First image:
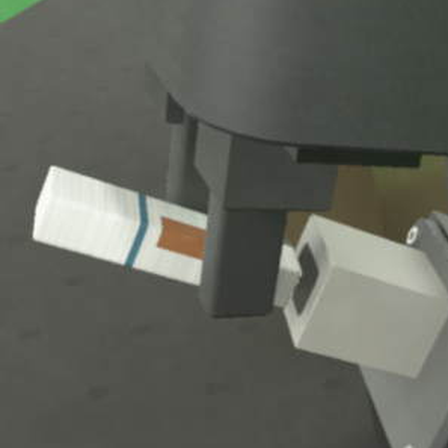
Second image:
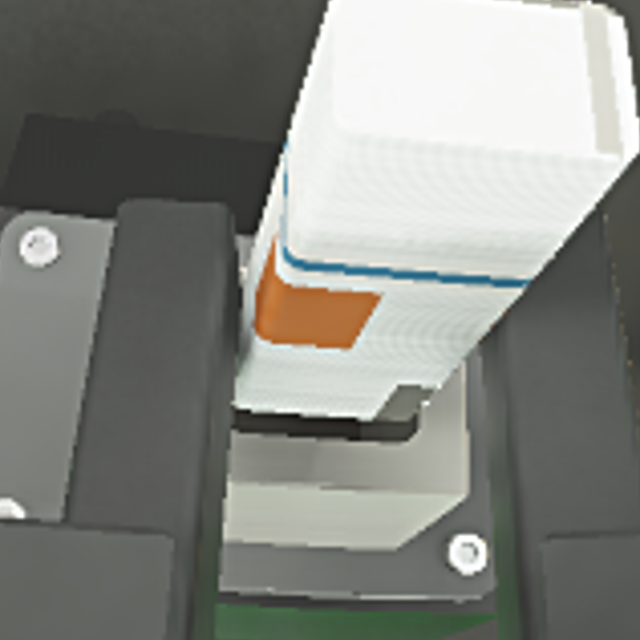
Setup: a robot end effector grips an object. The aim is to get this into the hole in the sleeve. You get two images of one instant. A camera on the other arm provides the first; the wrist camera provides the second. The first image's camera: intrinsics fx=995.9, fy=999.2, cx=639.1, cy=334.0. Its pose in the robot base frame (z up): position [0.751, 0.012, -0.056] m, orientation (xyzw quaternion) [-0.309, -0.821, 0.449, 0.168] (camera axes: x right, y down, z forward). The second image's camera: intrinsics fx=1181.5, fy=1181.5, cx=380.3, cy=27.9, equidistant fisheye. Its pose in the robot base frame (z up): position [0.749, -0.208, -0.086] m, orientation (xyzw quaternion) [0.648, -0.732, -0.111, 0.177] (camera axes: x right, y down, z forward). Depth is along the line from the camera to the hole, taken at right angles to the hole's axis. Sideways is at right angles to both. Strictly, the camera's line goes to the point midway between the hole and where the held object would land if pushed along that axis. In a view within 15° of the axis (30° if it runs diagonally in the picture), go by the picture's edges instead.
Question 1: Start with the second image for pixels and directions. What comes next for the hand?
It's lined up and straight, so push it straight in.
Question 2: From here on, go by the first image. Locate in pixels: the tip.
[287, 275]
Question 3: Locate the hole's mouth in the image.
[302, 278]
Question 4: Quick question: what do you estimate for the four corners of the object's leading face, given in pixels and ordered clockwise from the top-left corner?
[290, 240], [302, 272], [284, 311], [273, 277]
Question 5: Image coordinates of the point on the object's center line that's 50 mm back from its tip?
[61, 207]
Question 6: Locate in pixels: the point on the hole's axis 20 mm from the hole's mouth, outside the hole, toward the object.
[220, 253]
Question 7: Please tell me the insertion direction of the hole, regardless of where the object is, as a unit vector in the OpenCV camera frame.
[0.77, 0.26, 0.59]
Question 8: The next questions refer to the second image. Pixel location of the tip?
[324, 362]
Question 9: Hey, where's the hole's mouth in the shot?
[321, 376]
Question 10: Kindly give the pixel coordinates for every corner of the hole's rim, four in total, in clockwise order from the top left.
[224, 307], [418, 324], [419, 444], [217, 430]
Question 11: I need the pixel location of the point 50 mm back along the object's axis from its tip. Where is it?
[471, 95]
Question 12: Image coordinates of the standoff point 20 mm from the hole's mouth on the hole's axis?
[362, 304]
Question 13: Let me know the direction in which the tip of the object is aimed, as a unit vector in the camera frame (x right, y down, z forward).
[-0.22, 0.56, 0.80]
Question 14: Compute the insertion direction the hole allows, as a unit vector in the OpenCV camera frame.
[-0.22, 0.56, 0.80]
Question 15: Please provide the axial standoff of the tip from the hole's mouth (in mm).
3.8 mm
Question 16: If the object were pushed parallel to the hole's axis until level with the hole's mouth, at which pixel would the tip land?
[317, 374]
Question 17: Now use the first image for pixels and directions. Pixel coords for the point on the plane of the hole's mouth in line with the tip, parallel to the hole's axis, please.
[302, 279]
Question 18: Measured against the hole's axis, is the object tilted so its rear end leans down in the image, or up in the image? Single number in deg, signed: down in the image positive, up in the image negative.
0
